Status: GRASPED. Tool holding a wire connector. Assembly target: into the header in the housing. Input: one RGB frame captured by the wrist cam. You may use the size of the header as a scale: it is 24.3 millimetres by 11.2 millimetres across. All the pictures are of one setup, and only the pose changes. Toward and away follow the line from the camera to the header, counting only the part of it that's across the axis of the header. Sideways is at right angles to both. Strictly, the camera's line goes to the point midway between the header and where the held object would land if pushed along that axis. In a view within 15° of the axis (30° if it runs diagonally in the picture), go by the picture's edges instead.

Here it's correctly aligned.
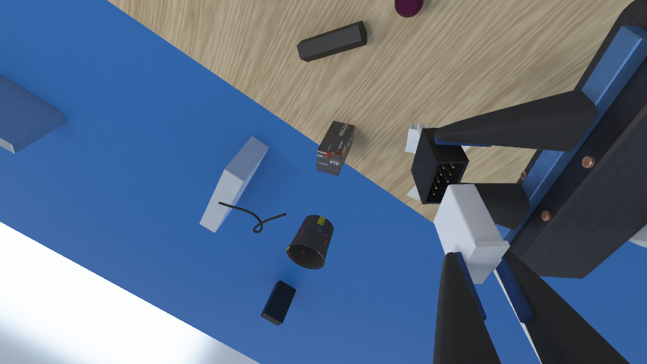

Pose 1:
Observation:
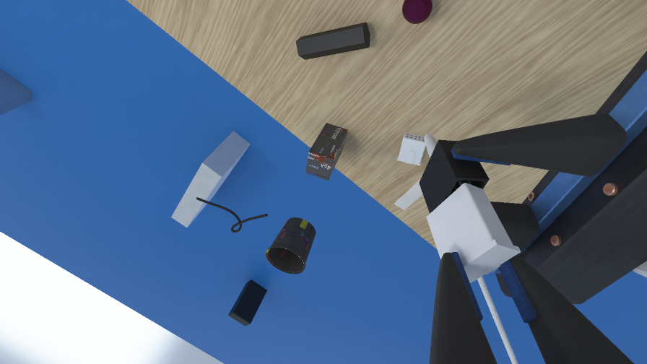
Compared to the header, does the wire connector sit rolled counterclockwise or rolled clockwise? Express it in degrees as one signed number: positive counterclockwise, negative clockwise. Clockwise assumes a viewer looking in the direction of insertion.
-20

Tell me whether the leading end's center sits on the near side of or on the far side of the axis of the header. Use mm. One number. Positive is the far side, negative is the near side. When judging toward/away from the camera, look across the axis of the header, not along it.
0.3

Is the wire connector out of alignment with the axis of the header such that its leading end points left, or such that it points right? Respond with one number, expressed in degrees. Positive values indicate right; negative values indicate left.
0

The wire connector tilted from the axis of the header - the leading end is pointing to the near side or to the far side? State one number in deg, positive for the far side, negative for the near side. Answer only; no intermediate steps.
0

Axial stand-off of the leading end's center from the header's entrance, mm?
0.2 mm

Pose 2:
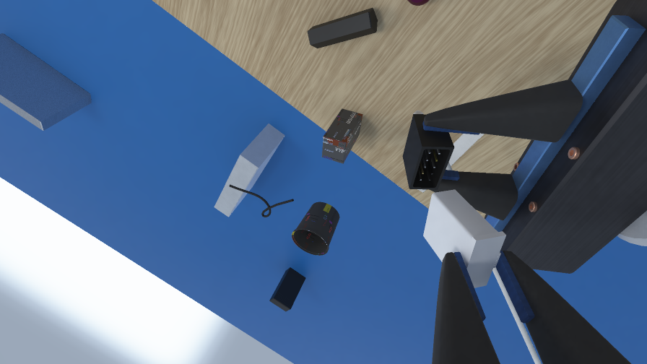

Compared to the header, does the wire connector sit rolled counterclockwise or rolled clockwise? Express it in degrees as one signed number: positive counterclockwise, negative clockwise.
0

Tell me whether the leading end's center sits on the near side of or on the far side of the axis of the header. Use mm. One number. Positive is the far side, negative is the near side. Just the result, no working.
7.1

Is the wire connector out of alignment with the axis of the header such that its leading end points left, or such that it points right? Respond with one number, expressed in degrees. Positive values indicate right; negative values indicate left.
-19

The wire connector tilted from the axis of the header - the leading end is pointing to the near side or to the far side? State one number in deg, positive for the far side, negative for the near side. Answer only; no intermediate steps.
7

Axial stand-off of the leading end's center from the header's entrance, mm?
19.8 mm

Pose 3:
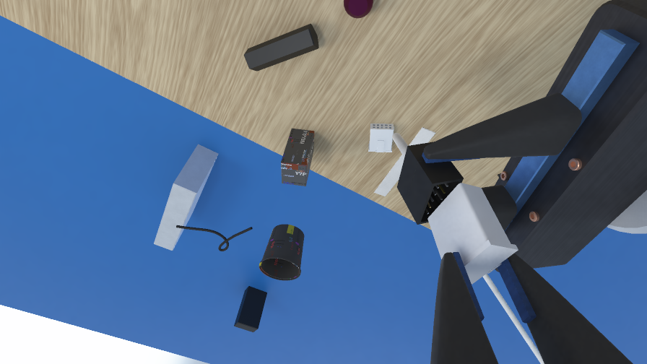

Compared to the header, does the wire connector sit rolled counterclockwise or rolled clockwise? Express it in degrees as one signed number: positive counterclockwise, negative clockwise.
-19

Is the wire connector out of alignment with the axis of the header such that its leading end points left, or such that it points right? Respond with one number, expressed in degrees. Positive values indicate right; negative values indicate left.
9

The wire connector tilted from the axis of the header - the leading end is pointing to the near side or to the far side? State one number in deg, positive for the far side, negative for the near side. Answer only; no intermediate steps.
8

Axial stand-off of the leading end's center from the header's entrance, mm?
2.6 mm

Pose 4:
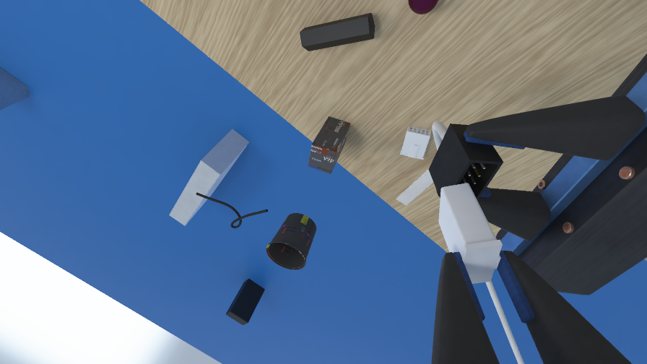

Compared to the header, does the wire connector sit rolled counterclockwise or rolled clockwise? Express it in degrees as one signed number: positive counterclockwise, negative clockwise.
19

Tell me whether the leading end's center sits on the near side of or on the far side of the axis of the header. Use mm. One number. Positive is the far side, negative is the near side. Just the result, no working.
3.5

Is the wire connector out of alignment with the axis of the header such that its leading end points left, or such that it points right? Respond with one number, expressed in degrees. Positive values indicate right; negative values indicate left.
0

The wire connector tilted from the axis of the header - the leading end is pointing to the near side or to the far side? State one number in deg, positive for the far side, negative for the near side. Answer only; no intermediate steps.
0

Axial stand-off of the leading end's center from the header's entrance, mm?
2.7 mm

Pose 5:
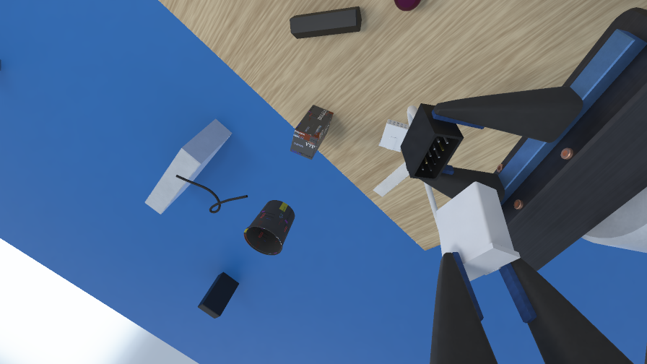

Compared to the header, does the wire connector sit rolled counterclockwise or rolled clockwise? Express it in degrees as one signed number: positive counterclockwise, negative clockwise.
-12

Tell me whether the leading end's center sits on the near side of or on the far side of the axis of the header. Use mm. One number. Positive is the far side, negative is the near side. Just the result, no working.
6.3

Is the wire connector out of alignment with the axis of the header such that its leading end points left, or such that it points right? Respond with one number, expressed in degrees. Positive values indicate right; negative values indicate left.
10

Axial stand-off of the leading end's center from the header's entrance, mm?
22.9 mm

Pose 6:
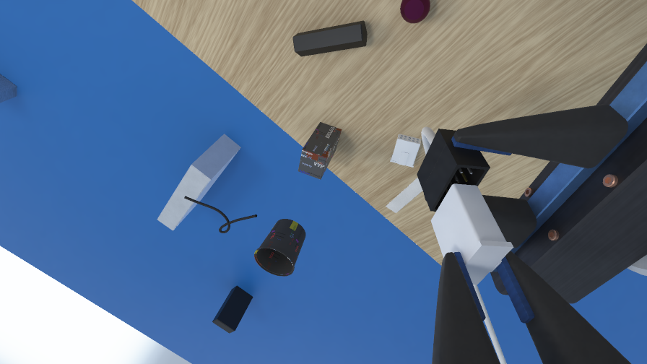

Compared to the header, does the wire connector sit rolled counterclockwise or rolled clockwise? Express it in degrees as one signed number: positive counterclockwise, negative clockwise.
1

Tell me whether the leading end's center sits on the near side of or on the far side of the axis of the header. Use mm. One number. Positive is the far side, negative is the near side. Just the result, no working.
5.3

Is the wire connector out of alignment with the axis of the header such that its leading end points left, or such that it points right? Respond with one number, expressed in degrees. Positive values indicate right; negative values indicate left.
1

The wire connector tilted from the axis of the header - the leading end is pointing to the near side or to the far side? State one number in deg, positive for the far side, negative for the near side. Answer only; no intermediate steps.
-1

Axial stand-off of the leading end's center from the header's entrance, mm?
1.2 mm

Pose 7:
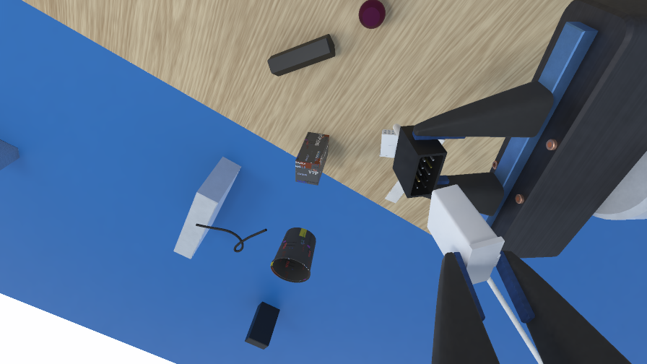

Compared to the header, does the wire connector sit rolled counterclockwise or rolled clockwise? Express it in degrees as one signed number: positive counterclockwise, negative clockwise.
8

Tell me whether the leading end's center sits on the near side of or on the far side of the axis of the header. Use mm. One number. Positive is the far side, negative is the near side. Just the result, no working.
-2.4

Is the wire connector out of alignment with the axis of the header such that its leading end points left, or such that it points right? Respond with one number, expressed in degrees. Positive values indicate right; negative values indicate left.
-3

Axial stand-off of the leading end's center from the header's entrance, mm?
20.9 mm
